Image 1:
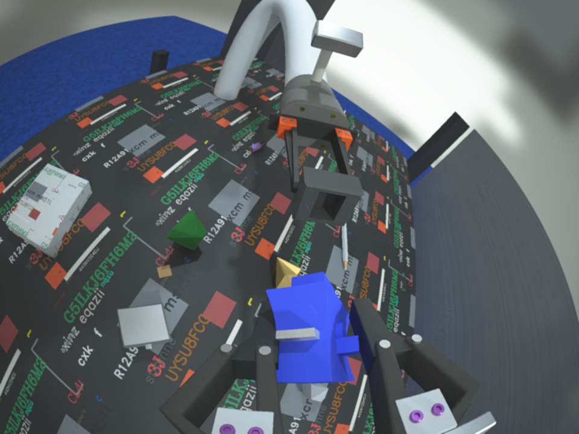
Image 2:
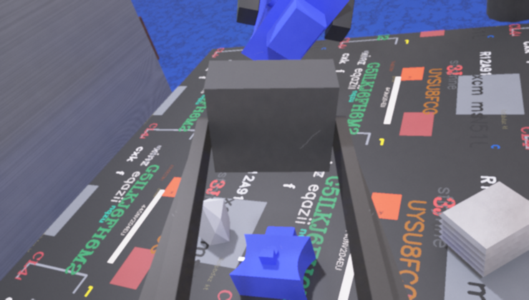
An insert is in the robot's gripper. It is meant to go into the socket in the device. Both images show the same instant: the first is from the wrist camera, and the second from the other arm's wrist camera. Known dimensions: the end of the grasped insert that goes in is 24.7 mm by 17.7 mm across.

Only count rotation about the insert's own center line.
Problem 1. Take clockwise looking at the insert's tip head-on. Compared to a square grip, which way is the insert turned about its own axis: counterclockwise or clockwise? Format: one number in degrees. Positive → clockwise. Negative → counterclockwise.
23

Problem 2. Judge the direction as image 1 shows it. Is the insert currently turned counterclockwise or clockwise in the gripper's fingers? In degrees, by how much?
23° counterclockwise
